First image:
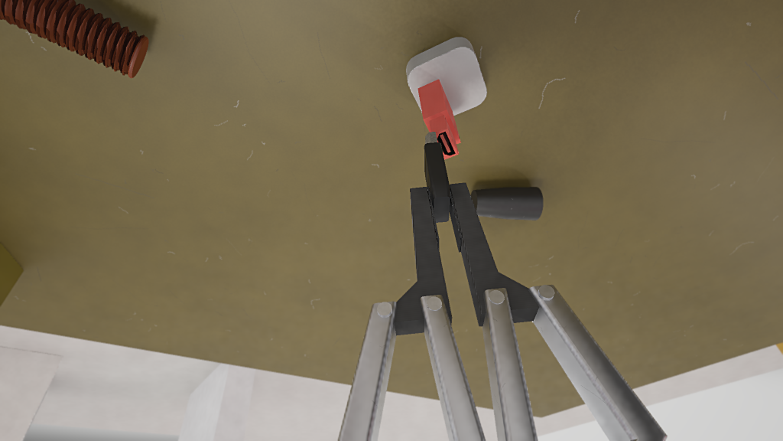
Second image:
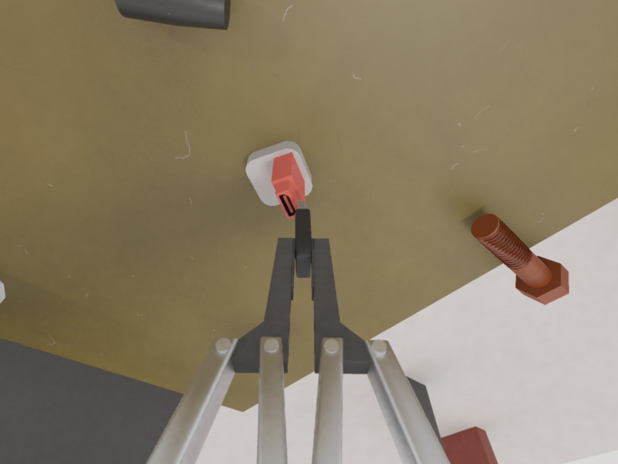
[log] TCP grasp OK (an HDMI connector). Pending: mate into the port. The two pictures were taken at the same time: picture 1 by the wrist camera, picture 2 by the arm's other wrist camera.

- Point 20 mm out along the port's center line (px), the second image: x=287, y=230
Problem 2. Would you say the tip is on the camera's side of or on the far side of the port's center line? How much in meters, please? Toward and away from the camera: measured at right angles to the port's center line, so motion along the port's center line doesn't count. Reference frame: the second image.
Far side, 0.002 m
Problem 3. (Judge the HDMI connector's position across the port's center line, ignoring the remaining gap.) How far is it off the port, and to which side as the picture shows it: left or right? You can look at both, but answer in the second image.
7 mm to the right
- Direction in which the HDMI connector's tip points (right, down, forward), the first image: [-0.05, -0.76, 0.65]
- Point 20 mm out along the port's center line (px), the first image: x=452, y=175
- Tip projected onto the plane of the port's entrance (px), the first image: x=429, y=141
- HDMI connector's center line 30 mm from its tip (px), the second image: x=303, y=251
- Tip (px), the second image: x=302, y=211
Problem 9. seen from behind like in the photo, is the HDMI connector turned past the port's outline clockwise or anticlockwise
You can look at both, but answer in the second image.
clockwise
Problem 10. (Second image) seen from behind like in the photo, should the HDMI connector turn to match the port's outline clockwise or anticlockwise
anticlockwise
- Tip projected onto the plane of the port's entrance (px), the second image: x=302, y=209
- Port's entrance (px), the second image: x=288, y=205
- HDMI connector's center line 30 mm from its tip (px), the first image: x=438, y=192
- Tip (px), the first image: x=430, y=144
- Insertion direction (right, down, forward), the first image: [-0.06, -0.76, 0.65]
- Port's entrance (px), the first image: x=445, y=144
